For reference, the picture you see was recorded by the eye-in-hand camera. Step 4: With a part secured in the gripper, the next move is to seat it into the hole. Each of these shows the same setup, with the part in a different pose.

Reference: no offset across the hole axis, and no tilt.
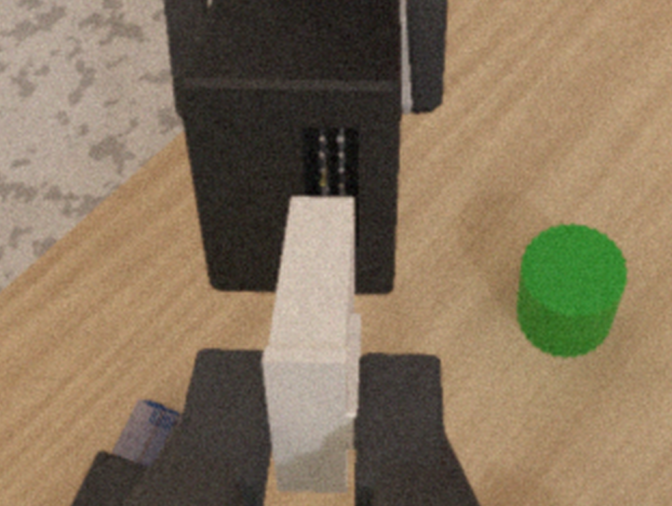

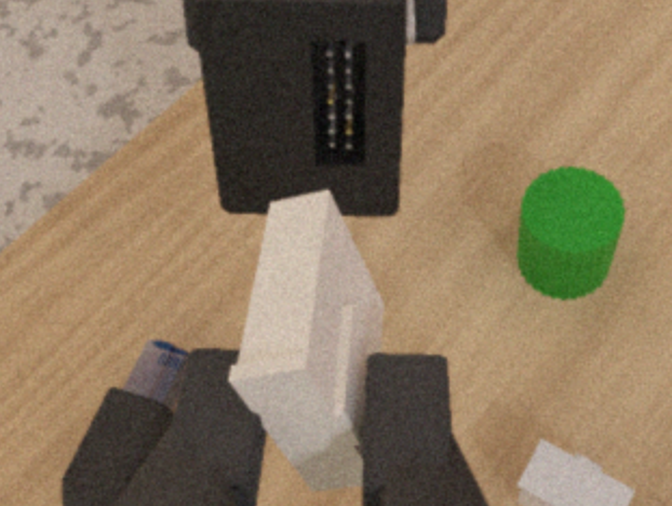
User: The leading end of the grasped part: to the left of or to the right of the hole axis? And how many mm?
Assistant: 0.7 mm right
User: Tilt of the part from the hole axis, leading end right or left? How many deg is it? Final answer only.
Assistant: 1 degree right
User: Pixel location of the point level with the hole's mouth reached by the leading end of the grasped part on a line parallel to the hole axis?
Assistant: (340,138)
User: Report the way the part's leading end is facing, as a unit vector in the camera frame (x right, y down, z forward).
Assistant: [0.06, -0.69, 0.72]

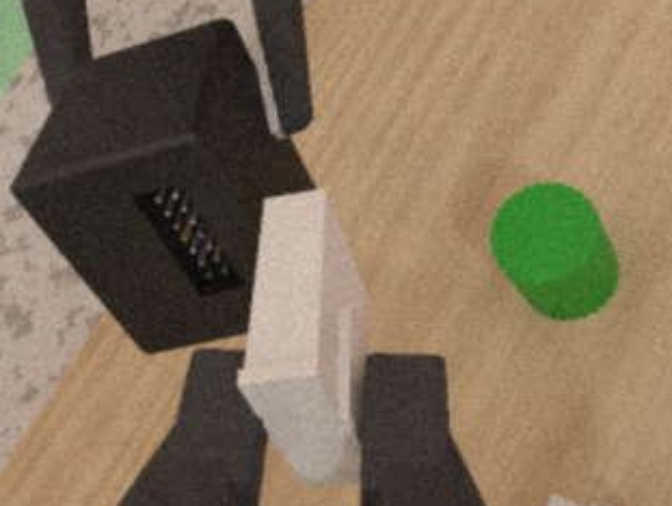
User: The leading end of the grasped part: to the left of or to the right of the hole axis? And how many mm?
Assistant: 19.5 mm right
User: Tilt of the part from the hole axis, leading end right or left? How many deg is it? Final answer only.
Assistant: 2 degrees left
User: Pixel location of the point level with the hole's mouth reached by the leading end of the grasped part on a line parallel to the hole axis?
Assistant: (324,197)
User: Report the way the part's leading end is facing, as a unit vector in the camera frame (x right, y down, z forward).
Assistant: [0.00, -0.72, 0.70]

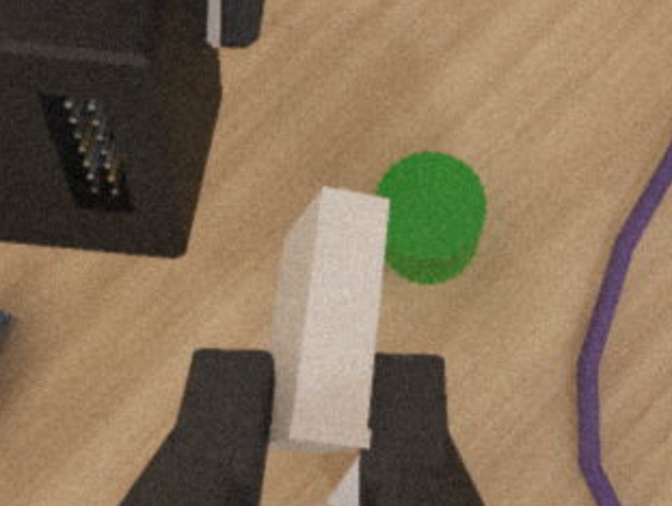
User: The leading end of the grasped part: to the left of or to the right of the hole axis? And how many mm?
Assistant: 33.3 mm right
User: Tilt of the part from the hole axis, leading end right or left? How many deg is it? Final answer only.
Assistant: 2 degrees left
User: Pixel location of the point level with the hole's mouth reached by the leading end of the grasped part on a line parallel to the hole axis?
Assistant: (335,188)
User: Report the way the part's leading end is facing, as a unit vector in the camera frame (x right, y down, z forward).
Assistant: [0.10, -0.94, 0.33]

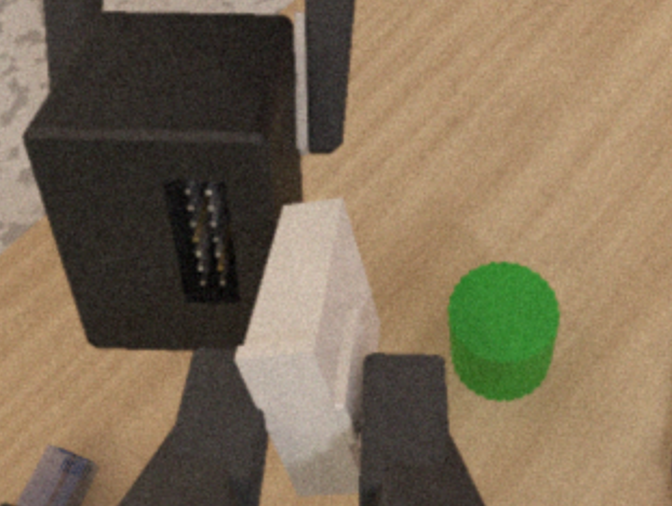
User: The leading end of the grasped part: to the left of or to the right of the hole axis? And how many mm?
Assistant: 19.4 mm right
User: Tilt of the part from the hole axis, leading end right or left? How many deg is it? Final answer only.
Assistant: 4 degrees right
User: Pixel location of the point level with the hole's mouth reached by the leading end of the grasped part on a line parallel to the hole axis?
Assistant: (335,256)
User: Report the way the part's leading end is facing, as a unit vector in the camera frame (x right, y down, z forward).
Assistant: [0.09, -0.60, 0.79]

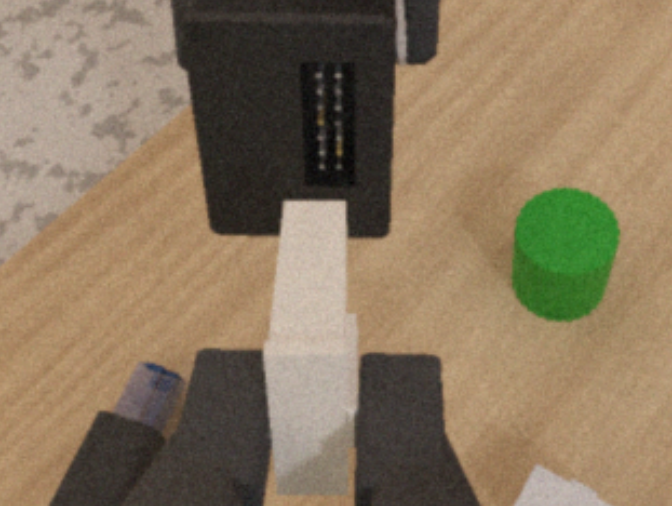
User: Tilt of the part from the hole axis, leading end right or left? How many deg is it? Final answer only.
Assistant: 2 degrees left
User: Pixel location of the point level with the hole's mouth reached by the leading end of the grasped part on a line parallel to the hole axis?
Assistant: (328,164)
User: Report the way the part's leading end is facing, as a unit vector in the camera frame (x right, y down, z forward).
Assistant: [-0.01, -0.60, 0.80]

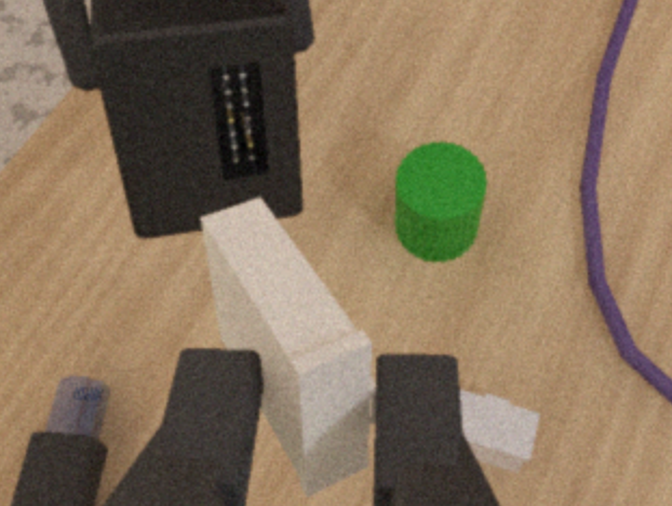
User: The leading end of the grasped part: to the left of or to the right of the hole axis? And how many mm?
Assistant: 5.1 mm left
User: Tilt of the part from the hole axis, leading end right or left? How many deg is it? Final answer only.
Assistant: 16 degrees left
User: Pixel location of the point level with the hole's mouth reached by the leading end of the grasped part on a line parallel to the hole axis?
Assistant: (210,119)
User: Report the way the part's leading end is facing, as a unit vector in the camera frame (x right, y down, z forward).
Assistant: [-0.49, -0.58, 0.65]

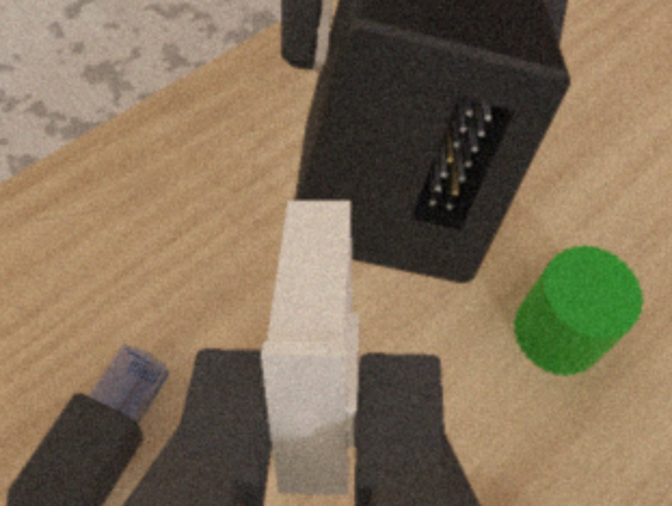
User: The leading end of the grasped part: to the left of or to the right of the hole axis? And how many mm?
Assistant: 20.8 mm left
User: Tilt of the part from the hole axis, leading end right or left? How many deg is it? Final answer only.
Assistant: 1 degree left
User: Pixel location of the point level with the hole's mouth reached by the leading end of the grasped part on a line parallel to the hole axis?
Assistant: (329,198)
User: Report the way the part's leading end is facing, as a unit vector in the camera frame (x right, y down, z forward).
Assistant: [0.02, -0.60, 0.80]
